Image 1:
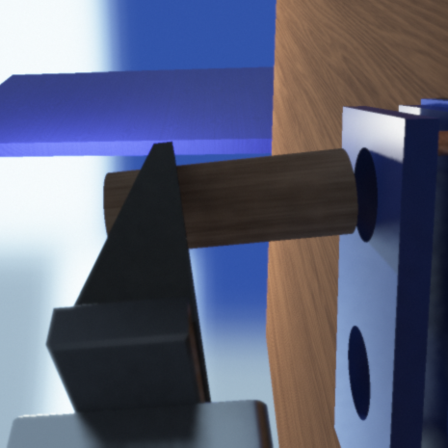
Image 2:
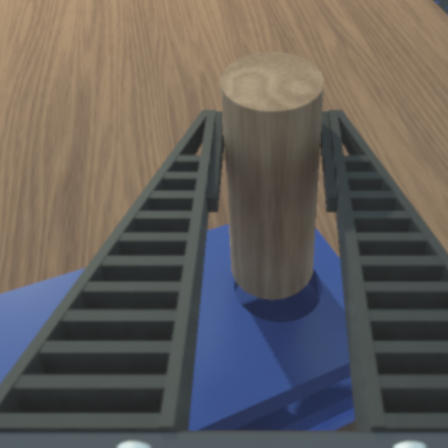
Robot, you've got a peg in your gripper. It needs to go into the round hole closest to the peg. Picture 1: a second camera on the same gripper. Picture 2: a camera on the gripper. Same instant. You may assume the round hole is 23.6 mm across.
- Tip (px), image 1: (345, 191)
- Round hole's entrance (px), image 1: (364, 194)
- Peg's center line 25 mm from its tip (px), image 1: (247, 200)
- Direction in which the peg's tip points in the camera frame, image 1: [0.99, -0.10, -0.08]
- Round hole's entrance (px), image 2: (278, 285)
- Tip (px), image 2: (272, 265)
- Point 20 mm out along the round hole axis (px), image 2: (284, 231)
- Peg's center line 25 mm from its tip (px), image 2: (272, 199)
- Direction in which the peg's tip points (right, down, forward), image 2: [0.00, 0.80, 0.60]
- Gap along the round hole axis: 3.5 mm
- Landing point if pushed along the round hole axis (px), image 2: (271, 274)
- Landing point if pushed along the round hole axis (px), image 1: (359, 190)
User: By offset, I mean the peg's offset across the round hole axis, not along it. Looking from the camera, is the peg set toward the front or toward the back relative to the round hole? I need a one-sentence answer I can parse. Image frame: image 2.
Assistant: It is set toward the back.
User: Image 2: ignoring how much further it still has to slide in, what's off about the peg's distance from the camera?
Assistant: it's too far
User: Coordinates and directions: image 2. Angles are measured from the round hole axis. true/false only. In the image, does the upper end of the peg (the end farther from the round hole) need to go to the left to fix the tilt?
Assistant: false
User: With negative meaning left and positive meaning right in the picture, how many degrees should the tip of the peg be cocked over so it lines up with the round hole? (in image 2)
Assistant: -3.5°
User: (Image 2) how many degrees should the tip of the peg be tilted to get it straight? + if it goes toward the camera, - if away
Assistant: +3.8°
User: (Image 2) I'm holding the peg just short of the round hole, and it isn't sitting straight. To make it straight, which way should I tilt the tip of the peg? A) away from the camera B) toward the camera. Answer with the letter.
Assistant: B
